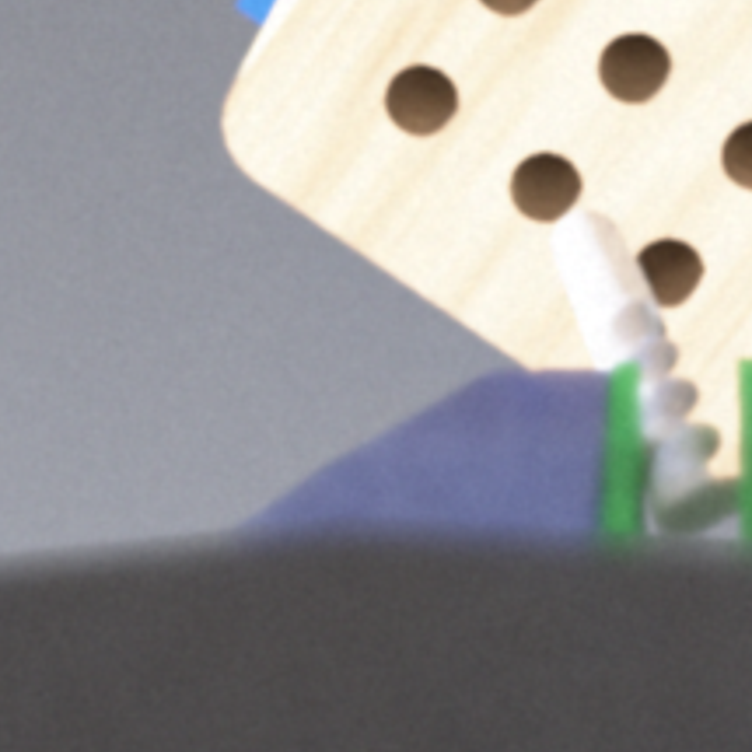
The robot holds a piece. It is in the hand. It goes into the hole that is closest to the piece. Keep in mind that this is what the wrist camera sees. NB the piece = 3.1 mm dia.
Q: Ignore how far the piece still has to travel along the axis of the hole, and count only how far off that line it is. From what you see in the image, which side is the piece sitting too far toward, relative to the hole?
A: The right
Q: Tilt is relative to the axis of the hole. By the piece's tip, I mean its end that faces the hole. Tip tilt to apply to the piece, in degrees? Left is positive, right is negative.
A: -4.6°
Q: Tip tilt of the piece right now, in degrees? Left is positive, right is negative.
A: +4.6°
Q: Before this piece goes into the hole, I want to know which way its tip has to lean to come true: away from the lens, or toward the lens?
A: Toward the lens
